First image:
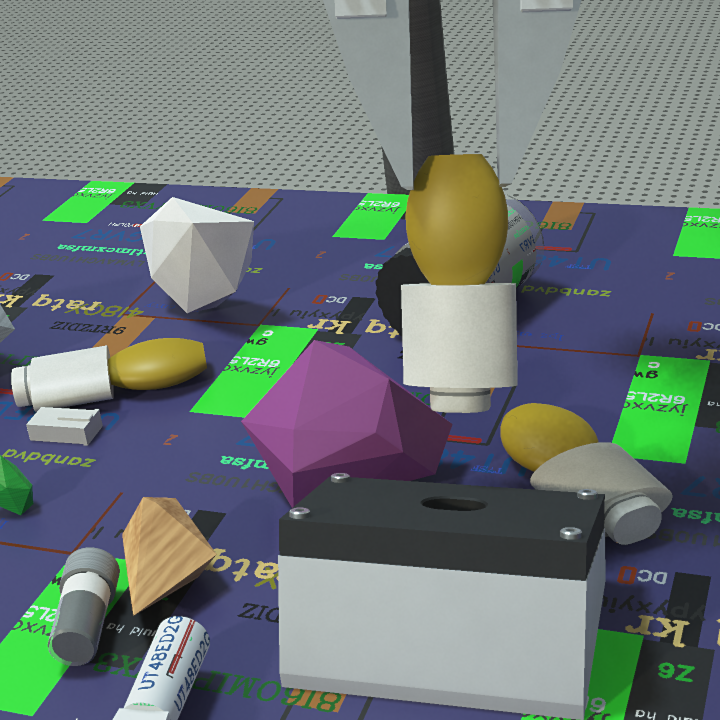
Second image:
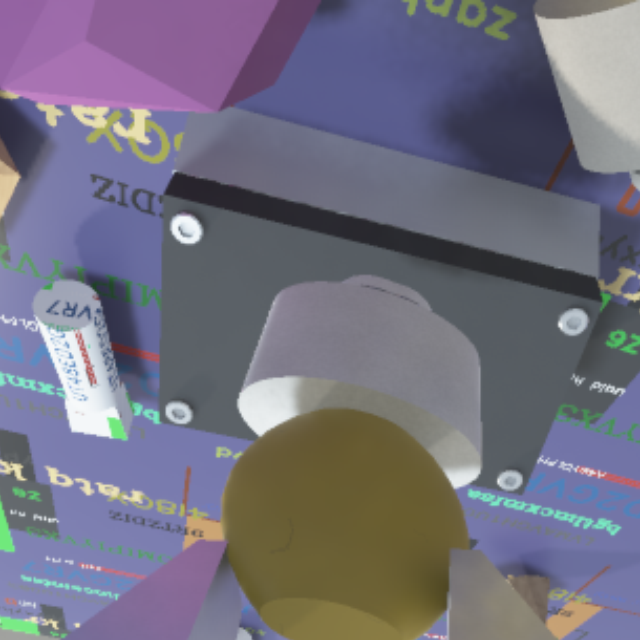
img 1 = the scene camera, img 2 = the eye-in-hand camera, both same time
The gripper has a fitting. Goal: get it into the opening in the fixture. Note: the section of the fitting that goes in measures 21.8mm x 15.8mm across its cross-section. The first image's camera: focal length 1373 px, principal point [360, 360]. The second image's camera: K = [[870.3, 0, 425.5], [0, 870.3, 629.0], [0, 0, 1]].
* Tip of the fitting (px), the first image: [460, 409]
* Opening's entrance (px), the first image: [454, 503]
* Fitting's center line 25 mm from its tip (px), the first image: [459, 339]
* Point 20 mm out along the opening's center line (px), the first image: [454, 446]
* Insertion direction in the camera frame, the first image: [0.00, 0.99, 0.17]
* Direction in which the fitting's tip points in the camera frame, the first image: [0.03, 0.99, 0.11]
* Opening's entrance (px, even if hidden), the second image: [377, 352]
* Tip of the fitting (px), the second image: [381, 316]
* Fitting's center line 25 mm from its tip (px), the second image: [372, 377]
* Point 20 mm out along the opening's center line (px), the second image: [373, 398]
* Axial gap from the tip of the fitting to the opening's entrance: 28.0 mm
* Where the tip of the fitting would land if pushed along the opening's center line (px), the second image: [386, 253]
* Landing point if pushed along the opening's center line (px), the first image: [459, 485]
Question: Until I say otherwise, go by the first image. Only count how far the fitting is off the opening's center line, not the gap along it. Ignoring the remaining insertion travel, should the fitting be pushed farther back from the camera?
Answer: No.
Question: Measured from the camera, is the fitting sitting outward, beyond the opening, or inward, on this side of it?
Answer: Outward
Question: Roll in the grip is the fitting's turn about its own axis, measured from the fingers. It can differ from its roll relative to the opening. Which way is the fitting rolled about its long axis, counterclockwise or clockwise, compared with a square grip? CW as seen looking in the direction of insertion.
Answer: Clockwise
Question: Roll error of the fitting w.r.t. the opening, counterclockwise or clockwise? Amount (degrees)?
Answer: 4 degrees clockwise
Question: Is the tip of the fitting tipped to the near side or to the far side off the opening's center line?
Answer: Near side
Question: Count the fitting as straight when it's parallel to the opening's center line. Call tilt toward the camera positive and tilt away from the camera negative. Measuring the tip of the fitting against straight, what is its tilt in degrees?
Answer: +3°
